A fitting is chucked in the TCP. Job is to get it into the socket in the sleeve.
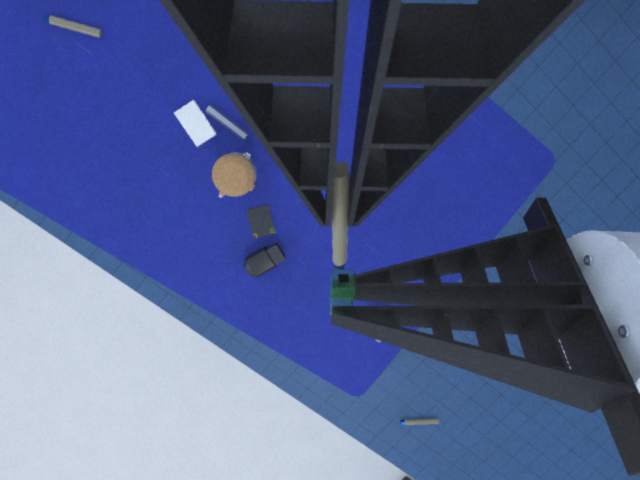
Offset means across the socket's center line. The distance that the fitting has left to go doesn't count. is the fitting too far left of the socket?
yes
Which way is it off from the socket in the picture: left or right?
Left
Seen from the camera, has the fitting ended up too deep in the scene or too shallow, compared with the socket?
Too deep
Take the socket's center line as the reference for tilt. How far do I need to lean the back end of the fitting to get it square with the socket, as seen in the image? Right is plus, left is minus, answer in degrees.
2.8°
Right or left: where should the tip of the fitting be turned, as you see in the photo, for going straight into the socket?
left
